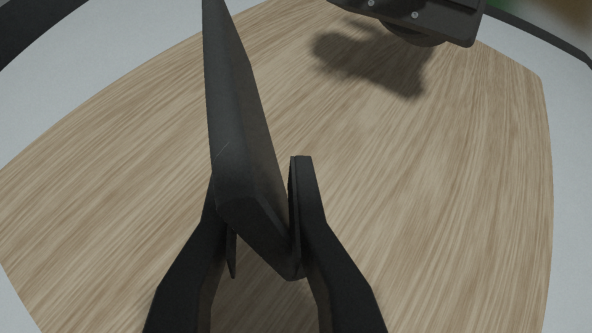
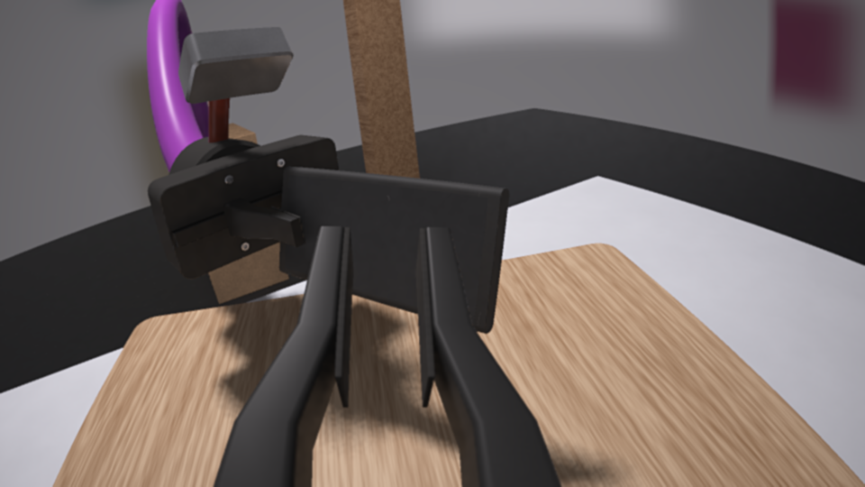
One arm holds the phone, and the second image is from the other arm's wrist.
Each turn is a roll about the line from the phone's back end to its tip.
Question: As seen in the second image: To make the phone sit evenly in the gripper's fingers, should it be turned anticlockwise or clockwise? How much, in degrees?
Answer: anticlockwise, 18.5°
